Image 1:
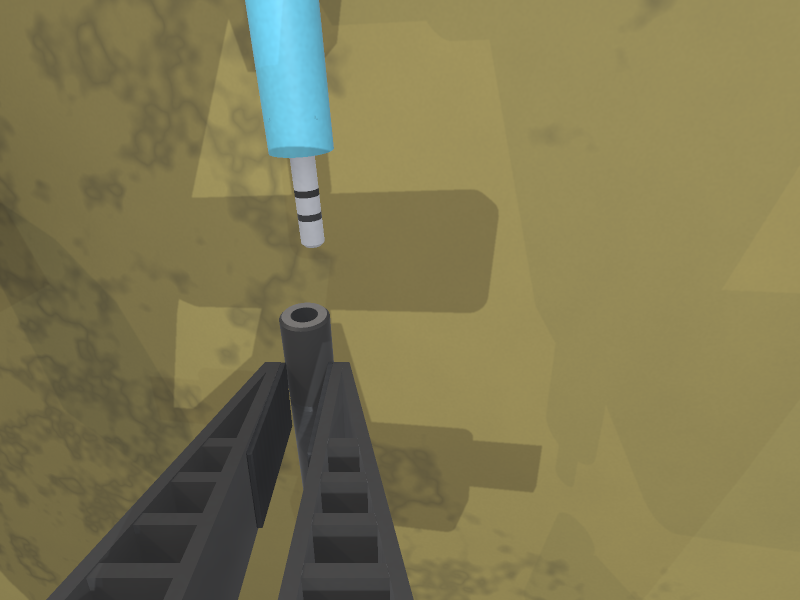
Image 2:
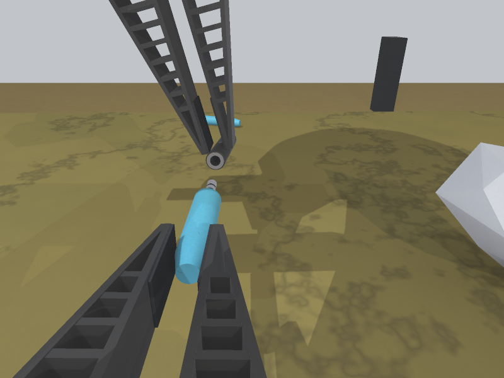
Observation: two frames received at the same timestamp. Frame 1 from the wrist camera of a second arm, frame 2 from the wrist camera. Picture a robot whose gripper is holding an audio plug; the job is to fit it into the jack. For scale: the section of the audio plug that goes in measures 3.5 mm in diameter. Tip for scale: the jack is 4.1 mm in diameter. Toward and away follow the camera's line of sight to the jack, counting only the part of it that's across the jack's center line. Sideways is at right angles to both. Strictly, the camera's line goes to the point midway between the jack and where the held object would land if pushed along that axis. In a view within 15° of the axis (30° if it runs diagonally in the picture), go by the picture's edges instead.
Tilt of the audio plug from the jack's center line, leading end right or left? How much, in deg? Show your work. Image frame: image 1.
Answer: Leading end at (313, 244)
30 mm back along its center line: (285, 22)
If it were straight, that would be at (292, 22)
The difference has a component of 7.1 px left
At about 8.19 px/mm, that's 7.1 / 8.19 = 0.9 mm
Its tail end leans asin(0.9 / 30) = 2° that way, so its leading end points right
Final answer: 2° right
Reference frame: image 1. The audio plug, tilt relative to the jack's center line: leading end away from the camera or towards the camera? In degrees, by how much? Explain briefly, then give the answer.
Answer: If it were straight, the audio plug would be seen about 64° from end-on
It's seen about 70° from end-on
Its tail end leans 70 - 64 = 6° away from the camera, so its leading end points towards the camera
Final answer: 6° towards
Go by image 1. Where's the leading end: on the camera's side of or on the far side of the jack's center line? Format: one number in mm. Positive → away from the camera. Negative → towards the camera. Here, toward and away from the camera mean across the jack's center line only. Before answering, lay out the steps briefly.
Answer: Image 1: leading end at (313, 244), jack at (304, 314)
Image 2: leading end at (212, 183), jack at (215, 160)
Let g be the gap along the axis, d the offset away from image 1's camera, and s the offset to the right in image 1
s ≈ 2.4 mm
In image 1 it looks 10.3 mm out along the axis: 0.84 g + 0.55 d - 0.01 s = 10.3
In image 2 it looks 3.5 mm across the axis (right is positive): 0.84 d - 0.54 s = 3.5
Solving: g = 8.6 mm, d = 5.7 mm
Final answer: +5.7
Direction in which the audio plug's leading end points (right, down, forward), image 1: [0.05, 0.89, 0.45]
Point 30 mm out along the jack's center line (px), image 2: (198, 187)
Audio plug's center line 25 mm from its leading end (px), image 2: (203, 216)
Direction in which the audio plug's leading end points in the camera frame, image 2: [0.00, -0.42, 0.91]
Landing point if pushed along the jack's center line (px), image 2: (216, 175)
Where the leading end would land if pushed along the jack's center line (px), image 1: (318, 294)
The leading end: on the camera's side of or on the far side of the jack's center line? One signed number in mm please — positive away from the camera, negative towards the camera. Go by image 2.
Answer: +5.2
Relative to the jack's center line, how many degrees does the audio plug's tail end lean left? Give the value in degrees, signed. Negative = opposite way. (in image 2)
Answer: -6
